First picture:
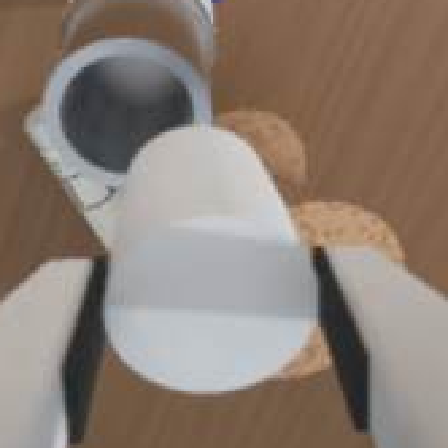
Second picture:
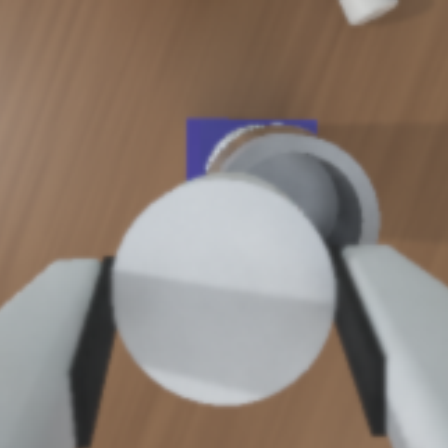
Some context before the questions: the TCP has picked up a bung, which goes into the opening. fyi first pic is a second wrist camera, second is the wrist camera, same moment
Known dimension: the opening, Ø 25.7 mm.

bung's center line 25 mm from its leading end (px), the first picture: (209, 287)

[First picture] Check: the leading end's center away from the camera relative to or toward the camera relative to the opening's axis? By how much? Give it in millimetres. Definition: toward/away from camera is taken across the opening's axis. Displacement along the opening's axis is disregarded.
toward, 1.5 mm
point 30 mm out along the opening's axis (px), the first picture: (114, 205)
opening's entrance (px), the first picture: (127, 116)
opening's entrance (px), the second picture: (294, 219)

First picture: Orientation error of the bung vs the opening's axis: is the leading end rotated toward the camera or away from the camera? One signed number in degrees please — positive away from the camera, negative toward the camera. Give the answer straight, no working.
2.9

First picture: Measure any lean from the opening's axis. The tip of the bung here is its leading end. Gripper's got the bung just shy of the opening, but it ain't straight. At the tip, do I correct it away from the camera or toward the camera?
Toward
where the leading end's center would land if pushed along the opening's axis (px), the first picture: (193, 113)

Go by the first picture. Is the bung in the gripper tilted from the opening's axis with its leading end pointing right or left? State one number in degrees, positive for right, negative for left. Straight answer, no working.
-3.0

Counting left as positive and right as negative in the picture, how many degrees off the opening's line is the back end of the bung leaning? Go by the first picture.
-3.0°
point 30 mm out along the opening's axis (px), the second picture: (314, 243)
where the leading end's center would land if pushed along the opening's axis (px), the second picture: (227, 223)

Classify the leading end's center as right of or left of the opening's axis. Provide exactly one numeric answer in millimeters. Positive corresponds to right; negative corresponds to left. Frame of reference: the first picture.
12.6

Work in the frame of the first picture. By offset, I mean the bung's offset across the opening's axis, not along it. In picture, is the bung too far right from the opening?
Yes
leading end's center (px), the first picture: (195, 189)
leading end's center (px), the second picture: (230, 243)

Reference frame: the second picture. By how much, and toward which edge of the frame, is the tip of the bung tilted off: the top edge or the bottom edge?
2.7° toward the top edge

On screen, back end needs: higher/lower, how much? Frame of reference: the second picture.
Higher, 2.7°

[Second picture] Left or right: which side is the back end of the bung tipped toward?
Left

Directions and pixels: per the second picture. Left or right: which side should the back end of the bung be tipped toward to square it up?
Right
